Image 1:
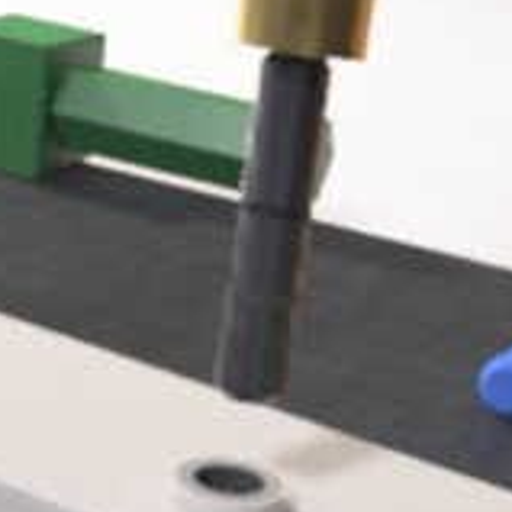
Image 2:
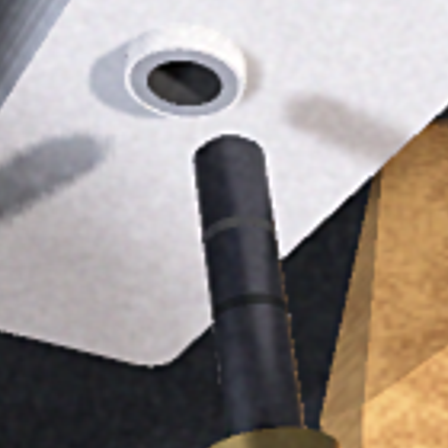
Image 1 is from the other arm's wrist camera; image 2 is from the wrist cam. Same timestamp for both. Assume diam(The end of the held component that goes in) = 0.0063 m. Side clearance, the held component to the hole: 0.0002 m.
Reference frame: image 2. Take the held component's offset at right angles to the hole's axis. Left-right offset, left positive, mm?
-4.0 mm

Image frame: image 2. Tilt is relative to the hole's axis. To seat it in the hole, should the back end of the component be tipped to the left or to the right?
left

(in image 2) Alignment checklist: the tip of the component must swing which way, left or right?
right

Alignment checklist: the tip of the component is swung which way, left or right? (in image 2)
left
